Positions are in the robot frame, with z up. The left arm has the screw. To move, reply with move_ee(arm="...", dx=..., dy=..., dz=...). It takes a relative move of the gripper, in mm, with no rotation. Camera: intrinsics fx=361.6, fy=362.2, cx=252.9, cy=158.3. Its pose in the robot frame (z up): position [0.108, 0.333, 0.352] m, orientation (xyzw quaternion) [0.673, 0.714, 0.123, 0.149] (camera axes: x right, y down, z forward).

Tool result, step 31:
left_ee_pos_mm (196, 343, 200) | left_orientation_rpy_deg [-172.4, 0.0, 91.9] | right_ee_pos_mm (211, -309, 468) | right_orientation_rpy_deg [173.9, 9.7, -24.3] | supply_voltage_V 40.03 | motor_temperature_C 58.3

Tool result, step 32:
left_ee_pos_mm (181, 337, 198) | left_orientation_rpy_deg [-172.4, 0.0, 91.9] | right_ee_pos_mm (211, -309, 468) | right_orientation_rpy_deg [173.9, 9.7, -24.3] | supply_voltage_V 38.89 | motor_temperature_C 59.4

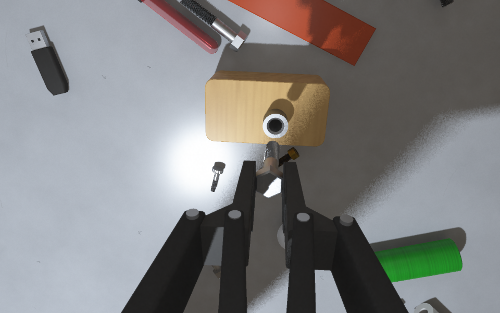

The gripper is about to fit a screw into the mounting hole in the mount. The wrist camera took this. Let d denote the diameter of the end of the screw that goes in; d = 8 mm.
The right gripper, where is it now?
(211, -309, 468)

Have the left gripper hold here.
move_ee(arm="left", dx=0, dy=0, dz=0)
